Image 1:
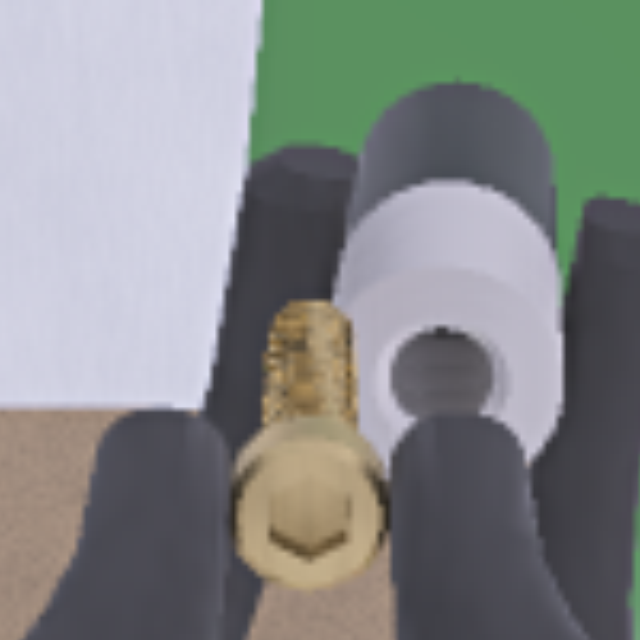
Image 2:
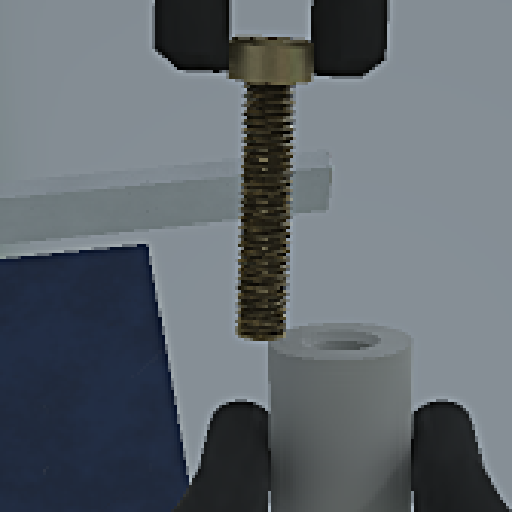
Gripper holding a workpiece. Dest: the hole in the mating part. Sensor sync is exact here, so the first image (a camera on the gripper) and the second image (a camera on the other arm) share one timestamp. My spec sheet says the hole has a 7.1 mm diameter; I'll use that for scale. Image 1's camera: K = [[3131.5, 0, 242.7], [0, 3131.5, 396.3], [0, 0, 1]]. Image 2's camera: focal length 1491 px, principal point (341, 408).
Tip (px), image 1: (311, 340)
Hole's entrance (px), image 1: (441, 382)
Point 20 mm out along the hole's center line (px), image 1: (433, 489)
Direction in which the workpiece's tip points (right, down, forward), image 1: [0.02, -0.33, 0.94]
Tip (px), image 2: (260, 335)
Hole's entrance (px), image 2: (340, 340)
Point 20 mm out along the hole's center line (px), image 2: (339, 162)
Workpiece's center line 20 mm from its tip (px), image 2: (266, 158)
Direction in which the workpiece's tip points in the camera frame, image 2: [-0.05, 0.96, 0.28]
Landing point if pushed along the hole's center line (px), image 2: (260, 338)
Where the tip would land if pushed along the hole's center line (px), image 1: (311, 338)

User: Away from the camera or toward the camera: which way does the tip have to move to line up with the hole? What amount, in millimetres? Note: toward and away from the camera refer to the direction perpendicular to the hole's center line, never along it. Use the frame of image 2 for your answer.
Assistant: 1.6 mm toward

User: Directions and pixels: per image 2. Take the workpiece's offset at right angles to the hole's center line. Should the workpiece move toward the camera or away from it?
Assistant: toward

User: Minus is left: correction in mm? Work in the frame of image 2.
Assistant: 9.0 mm

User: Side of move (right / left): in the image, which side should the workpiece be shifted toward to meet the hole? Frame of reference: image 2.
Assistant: Right

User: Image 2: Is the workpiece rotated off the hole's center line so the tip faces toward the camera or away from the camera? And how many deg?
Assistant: 1° toward

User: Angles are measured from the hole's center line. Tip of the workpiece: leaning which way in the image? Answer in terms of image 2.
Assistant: Left

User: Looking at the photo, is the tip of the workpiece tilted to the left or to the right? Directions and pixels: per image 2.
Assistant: To the left.

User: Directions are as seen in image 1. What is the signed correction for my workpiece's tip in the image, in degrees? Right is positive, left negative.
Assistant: 3°

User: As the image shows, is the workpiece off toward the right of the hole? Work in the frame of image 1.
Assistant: No

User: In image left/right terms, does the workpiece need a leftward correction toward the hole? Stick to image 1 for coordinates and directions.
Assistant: No

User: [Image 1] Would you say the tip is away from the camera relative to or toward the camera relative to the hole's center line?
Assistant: Toward

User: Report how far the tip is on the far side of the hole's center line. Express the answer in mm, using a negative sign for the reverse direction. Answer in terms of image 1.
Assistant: -1.8
